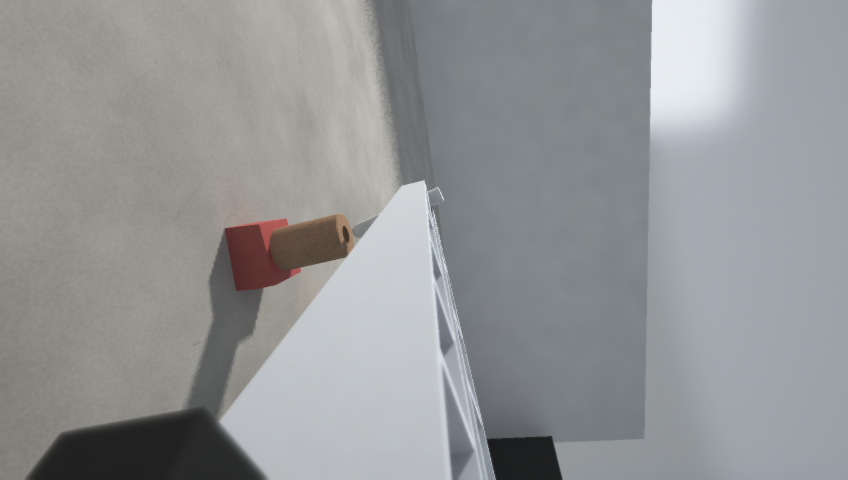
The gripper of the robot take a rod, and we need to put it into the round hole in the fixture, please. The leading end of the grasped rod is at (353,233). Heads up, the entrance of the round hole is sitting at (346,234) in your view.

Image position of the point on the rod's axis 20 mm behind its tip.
(406,209)

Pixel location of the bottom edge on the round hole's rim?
(348,243)

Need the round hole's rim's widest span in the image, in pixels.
19

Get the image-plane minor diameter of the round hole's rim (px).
6

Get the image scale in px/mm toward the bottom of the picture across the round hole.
2.9

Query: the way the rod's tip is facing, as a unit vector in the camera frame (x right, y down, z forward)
[-0.91, 0.40, 0.12]

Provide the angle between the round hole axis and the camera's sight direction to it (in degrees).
72

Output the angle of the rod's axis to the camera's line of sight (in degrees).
75

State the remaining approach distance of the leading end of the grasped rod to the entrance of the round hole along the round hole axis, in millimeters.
2.7 mm

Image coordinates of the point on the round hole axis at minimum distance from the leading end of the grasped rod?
(353,233)

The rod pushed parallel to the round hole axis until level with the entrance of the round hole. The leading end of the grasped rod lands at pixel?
(345,235)

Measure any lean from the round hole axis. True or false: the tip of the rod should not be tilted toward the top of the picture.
False

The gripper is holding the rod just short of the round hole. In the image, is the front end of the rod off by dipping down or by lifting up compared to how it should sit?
down
